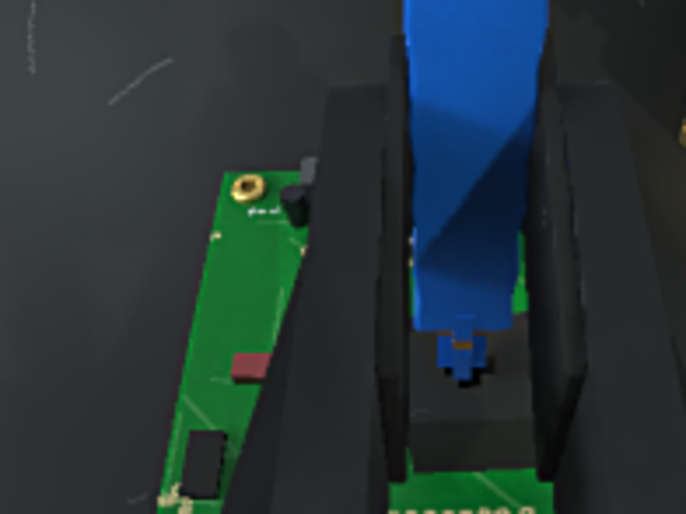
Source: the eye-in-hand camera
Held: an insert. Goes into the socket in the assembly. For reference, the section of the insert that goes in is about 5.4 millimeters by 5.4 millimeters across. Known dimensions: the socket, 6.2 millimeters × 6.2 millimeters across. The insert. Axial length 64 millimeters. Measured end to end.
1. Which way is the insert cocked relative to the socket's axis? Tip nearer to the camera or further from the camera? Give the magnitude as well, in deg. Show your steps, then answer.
If it were straight, the insert would be seen about 33° from end-on
It's seen about 26° from end-on
Its tail end leans 33 - 26 = 7° nearer to the camera, so its tip points further from the camera
Answer: 7 degrees further
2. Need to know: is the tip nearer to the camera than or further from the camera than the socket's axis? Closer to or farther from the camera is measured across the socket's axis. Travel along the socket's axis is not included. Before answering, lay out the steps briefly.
Tip at (461, 360), socket at (469, 365)
Gap along the axis ≈ 2.7 mm
Pushed straight in, it lands at (462, 372)
Its miss has a component of 5.4 px nearer to the camera
Scale that way ≈ 6.84 px/mm
Offset = 5.4 / 6.84 = 0.8 mm
Answer: nearer
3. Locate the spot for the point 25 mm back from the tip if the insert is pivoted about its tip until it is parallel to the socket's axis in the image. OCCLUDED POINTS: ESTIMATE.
(448, 227)
